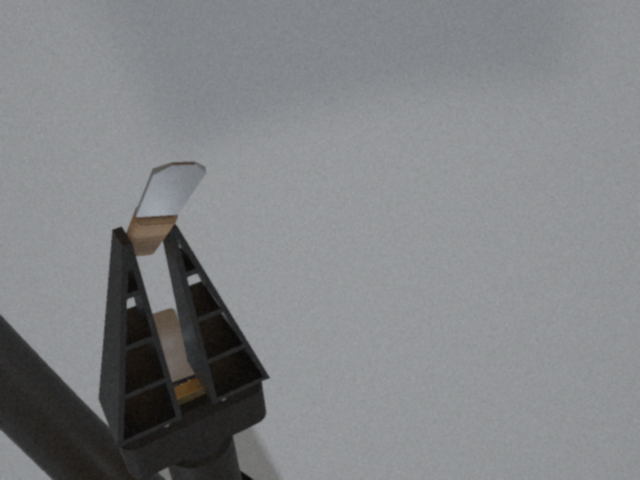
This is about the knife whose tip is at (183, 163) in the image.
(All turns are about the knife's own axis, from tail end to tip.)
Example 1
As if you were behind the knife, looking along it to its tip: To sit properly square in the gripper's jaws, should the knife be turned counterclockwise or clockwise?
Clockwise
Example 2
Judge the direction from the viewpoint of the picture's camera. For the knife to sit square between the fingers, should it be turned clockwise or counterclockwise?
Counterclockwise
